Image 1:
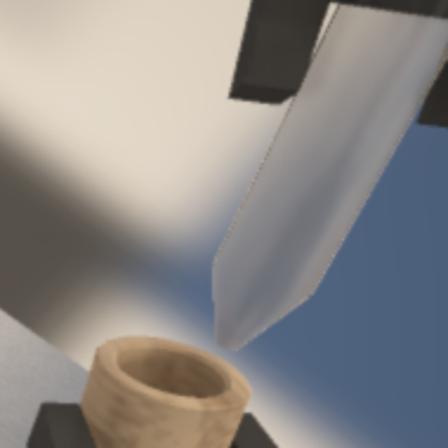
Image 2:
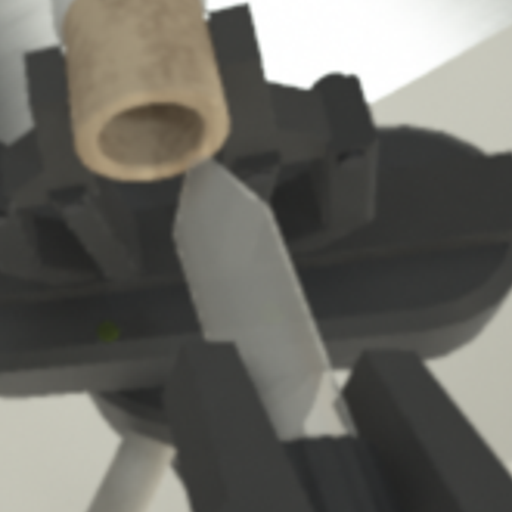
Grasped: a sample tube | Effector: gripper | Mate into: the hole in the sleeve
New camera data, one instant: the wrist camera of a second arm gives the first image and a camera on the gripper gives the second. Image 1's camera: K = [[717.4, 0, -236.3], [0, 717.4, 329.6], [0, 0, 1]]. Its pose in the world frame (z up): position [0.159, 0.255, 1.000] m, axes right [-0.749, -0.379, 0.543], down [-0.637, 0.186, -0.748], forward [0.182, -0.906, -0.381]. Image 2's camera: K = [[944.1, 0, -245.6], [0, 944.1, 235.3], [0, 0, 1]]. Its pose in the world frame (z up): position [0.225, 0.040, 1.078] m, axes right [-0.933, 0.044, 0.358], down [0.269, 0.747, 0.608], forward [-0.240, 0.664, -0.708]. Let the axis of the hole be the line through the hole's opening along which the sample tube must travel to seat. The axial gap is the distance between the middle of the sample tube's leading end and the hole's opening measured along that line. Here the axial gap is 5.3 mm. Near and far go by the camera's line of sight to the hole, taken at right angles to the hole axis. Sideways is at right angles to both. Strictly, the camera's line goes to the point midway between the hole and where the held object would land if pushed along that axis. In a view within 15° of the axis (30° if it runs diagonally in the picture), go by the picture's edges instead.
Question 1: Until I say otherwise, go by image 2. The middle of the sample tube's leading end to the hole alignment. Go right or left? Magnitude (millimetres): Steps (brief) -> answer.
Tip at [199, 162], hole at [150, 138]
Gap along the axis ≈ 5.3 mm
Pushed straight in, it lands at [194, 135]
Its miss has a component of 43.9 px right
Scale that way ≈ 7.09 px/mm
Offset = 43.9 / 7.09 = 6.2 mm
Answer: 6.2 mm left

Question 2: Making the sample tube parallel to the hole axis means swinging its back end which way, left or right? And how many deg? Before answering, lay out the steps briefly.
Tip at [199, 162]
50 mm back along its center line: [310, 483]
If it were straight, that would be at [264, 485]
The difference has a component of 47.1 px right
At about 9.32 px/mm, that's 47.1 / 9.32 = 5.1 mm
Its back end leans asin(5.1 / 50) = 6° that way, so its tip points left
Answer: 6° left
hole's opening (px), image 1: [170, 368]
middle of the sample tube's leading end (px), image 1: [226, 345]
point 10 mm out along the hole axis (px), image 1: [190, 312]
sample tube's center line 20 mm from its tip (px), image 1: [290, 222]
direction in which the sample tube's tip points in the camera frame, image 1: [-0.13, 0.86, 0.49]
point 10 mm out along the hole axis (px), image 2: [158, 189]
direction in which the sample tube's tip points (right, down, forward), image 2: [0.00, -0.82, 0.57]
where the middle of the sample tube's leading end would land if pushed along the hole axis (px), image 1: [214, 374]
